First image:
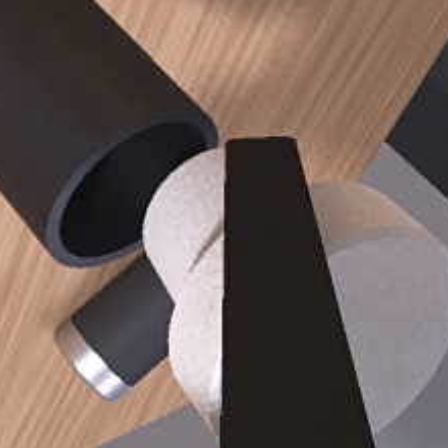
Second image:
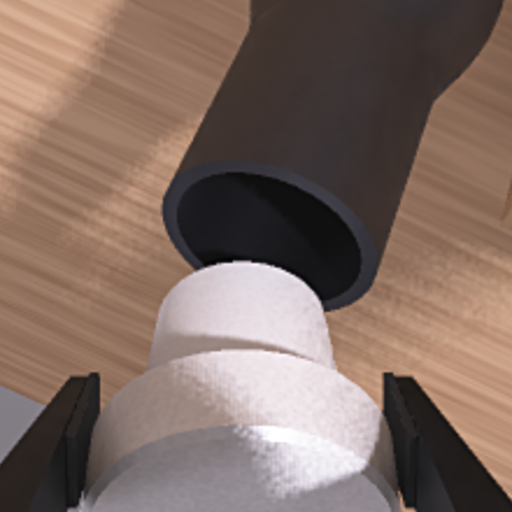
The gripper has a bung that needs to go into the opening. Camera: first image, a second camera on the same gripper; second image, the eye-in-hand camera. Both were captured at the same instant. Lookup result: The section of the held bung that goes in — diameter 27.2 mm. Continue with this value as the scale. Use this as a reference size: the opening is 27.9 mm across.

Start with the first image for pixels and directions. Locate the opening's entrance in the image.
[136, 192]
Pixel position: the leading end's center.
[214, 216]
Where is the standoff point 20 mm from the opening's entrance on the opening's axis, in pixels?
[215, 281]
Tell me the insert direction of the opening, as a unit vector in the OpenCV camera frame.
[-0.62, -0.67, 0.41]
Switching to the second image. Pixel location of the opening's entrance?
[267, 241]
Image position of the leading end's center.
[241, 326]
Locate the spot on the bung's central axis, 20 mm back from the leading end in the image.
[241, 433]
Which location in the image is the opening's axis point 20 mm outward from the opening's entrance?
[220, 353]
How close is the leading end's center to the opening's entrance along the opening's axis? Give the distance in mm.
10 mm
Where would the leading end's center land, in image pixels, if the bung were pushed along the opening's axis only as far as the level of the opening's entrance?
[262, 274]
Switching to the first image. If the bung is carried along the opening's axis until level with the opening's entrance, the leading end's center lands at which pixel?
[176, 175]
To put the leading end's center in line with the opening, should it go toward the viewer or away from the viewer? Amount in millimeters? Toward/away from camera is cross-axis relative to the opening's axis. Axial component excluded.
5 mm toward
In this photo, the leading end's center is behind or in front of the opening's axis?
behind
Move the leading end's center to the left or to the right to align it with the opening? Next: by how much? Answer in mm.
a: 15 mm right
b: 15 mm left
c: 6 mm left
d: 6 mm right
c
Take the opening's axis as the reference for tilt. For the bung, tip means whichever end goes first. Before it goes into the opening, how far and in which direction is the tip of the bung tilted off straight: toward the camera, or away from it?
22° away from the camera
